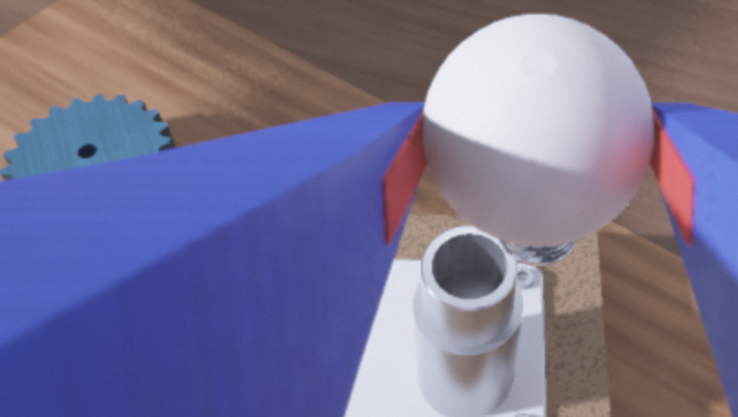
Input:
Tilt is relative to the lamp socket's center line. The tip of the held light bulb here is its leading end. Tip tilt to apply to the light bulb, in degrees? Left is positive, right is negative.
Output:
+4°
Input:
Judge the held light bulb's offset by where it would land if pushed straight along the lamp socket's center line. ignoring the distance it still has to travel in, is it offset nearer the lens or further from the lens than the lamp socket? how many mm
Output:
nearer the lens, 8 mm
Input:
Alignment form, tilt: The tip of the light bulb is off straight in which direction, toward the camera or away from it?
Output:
The tip is off straight by 9° away from the camera.
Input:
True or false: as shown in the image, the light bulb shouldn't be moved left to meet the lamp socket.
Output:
False
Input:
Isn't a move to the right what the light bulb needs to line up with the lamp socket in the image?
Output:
No
